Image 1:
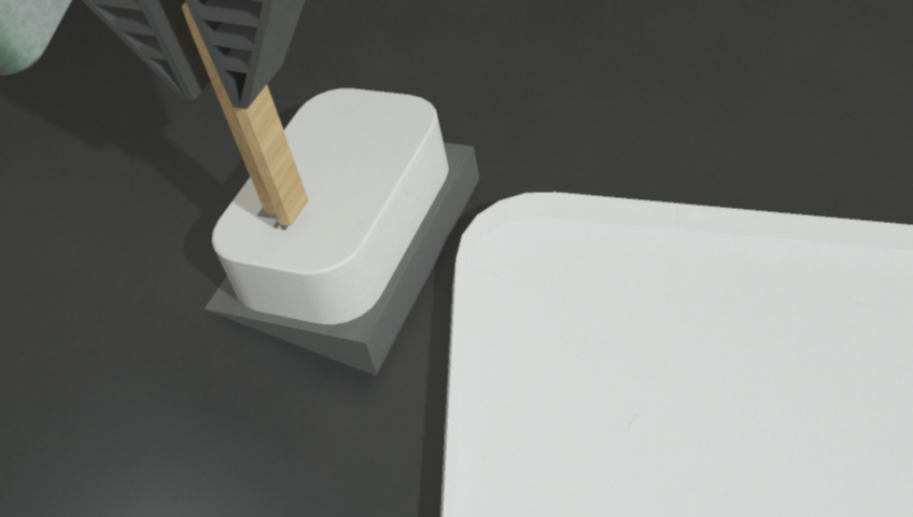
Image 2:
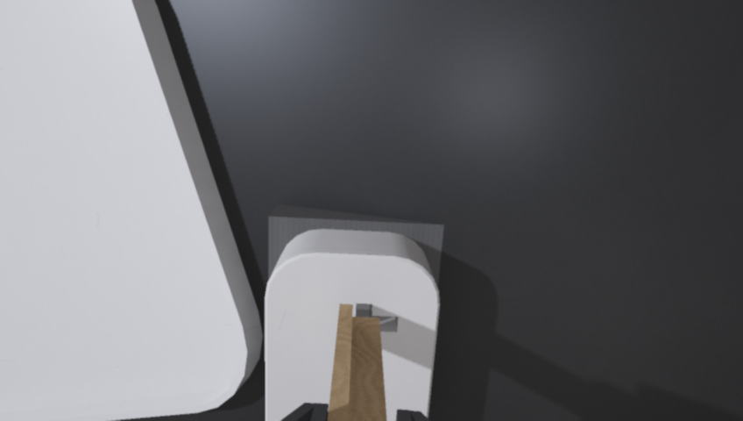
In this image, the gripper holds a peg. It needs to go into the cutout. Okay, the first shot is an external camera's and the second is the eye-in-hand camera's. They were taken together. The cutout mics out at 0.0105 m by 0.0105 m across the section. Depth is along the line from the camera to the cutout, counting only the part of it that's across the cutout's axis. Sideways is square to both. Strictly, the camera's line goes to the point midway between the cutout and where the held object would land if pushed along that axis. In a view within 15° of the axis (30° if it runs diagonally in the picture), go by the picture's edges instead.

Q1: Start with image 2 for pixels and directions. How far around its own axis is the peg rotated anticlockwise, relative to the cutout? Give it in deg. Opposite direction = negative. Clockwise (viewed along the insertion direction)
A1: -1

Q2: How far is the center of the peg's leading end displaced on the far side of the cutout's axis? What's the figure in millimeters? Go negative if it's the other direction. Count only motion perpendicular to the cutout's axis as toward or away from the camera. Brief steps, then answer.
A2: Image 2: tip at (358, 321), cutout at (376, 323)
Image 1: tip at (284, 212), cutout at (277, 213)
Let g be the gap along the axis, d the offset away from image 2's camera, and s the offset to the right in image 2
s ≈ -4.2 mm
In image 2 it looks -0.7 mm out along the axis: 0.48 g + 0.88 d + 0.03 s = -0.7
In image 1 it looks -0.3 mm out along the axis: 0.77 g + 0.5 d + 0.4 s = -0.3
Solving: g = 3.4 mm, d = -2.5 mm
So: -2.5
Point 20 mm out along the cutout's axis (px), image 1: (253, 154)
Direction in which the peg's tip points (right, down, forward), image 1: [0.16, 0.68, 0.71]
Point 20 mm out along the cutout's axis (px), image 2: (379, 372)
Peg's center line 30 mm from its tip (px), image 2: (357, 406)
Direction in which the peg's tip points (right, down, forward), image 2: [-0.02, -0.26, 0.97]
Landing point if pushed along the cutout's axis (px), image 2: (358, 314)
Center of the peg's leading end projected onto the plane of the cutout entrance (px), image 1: (288, 221)

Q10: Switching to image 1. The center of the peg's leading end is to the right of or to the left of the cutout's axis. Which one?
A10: Right

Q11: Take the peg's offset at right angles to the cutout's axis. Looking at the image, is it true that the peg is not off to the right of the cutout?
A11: No

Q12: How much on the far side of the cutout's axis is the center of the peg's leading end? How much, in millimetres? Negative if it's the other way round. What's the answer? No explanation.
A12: -4.6

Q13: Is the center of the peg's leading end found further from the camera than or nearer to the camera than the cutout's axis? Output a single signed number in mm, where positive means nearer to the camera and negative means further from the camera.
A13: 4.6
